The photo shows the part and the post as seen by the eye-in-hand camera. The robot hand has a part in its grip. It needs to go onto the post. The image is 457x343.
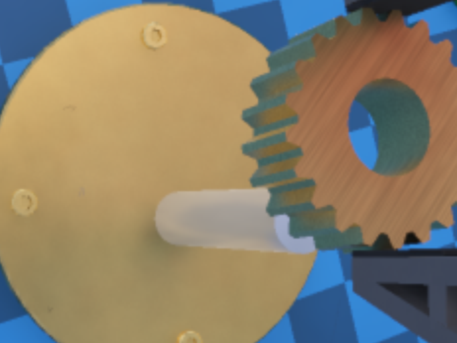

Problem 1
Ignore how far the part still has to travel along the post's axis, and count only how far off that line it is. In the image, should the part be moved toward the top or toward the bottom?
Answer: Bottom
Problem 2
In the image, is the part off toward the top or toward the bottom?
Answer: Top
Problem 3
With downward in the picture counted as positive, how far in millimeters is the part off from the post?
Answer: -13 mm
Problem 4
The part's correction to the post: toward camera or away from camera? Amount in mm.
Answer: Away from camera, 22 mm.
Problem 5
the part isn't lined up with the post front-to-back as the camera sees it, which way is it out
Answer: forward, toward the camera
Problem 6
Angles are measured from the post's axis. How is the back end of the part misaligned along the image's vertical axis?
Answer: Tilted up
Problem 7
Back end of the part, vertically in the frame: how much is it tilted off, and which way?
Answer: 5°, up
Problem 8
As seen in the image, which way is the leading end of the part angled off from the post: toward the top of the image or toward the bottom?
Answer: bottom
